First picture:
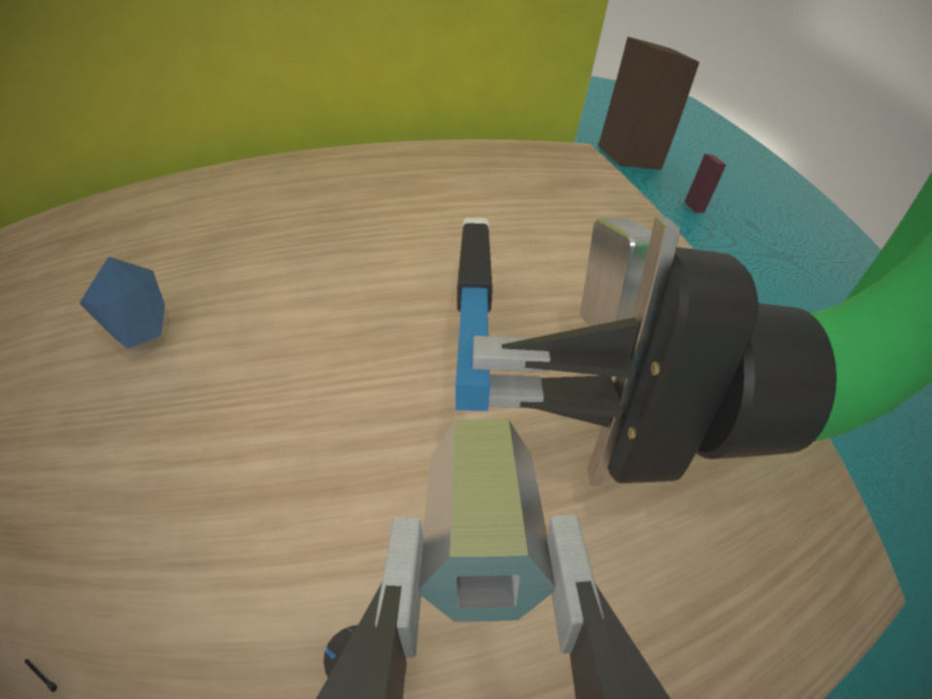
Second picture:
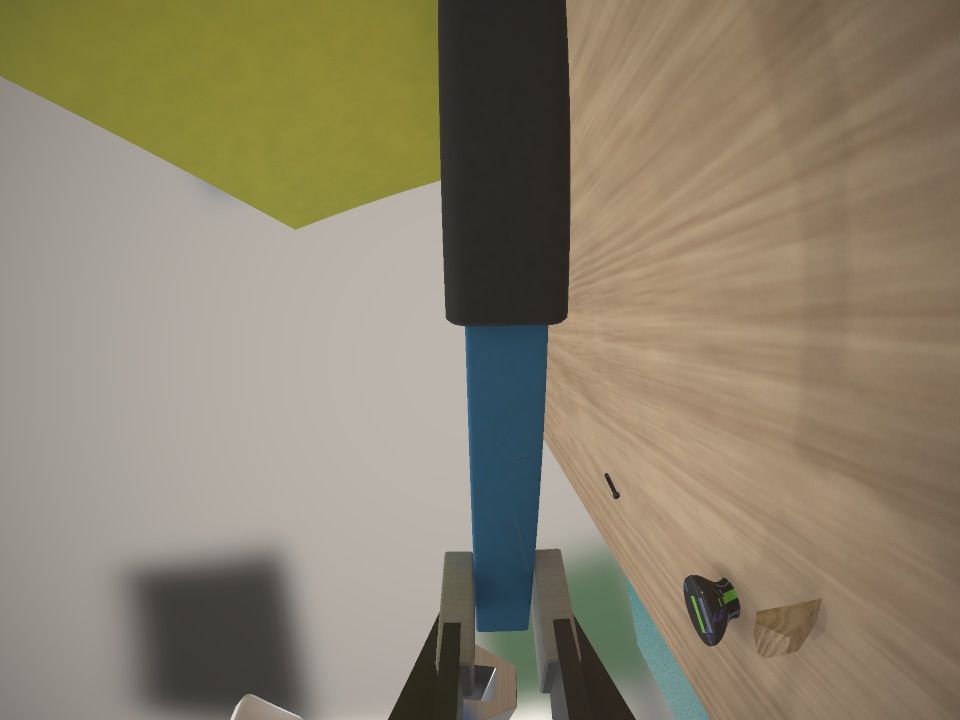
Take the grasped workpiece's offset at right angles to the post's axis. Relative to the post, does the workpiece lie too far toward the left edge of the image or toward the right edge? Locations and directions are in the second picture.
It lies too far toward the left edge.
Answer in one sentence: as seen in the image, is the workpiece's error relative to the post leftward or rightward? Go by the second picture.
Its error is leftward.
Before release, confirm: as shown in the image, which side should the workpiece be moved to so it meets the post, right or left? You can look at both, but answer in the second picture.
Right
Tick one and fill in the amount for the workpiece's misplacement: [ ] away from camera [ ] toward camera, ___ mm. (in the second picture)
Toward camera, 3.1 mm
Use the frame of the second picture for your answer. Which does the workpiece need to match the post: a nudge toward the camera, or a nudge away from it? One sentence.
It needs a nudge away from the camera.
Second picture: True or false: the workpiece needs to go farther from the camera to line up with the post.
True
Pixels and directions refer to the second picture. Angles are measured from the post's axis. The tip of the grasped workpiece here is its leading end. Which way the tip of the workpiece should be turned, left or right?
It should be turned to the left.
